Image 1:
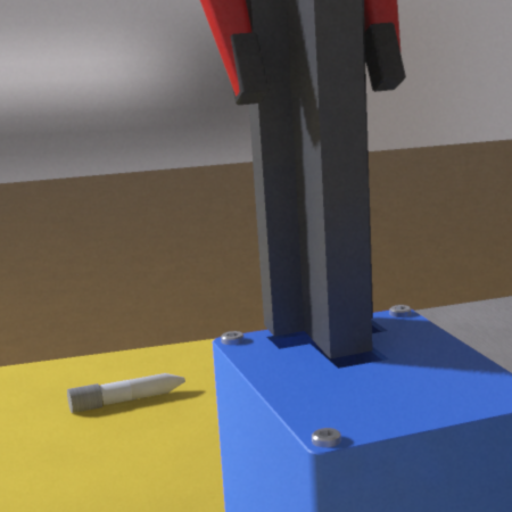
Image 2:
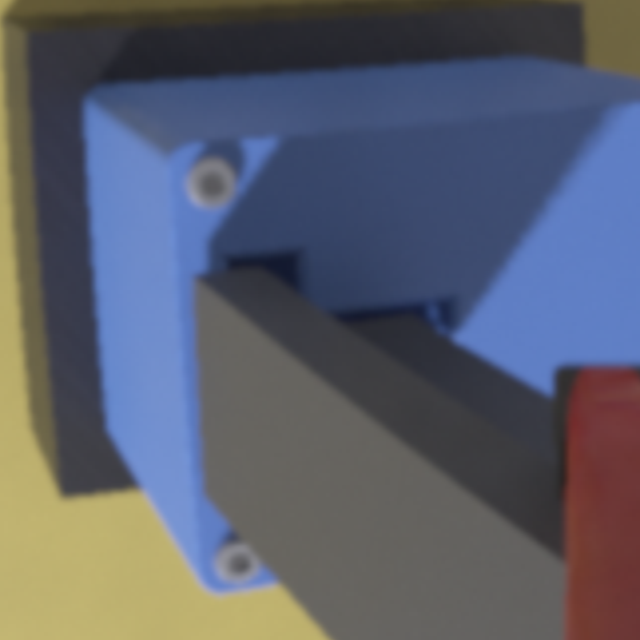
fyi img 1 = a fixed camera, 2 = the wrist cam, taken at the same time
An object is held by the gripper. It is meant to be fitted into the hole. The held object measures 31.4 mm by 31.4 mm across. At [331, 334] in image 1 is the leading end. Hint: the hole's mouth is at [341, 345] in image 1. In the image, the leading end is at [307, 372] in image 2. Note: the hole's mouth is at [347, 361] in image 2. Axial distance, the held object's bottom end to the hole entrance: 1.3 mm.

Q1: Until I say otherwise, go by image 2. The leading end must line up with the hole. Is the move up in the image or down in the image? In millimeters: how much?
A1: 0.6 mm up

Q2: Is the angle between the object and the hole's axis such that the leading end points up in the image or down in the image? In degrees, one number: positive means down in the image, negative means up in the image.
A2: -2

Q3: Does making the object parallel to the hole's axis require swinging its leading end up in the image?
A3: No

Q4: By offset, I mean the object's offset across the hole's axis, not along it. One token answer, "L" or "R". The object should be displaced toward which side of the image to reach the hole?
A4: R

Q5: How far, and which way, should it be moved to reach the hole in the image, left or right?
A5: 6.2 mm right
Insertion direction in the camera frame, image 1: [0.02, 0.95, 0.30]
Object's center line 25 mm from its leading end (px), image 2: [385, 433]
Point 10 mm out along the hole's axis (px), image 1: [339, 311]

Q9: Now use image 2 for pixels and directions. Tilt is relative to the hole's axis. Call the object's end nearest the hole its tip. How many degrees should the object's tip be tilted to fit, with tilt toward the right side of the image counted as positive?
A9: 4°
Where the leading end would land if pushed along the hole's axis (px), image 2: [304, 369]
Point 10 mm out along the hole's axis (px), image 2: [373, 382]
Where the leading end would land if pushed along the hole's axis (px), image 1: [332, 338]
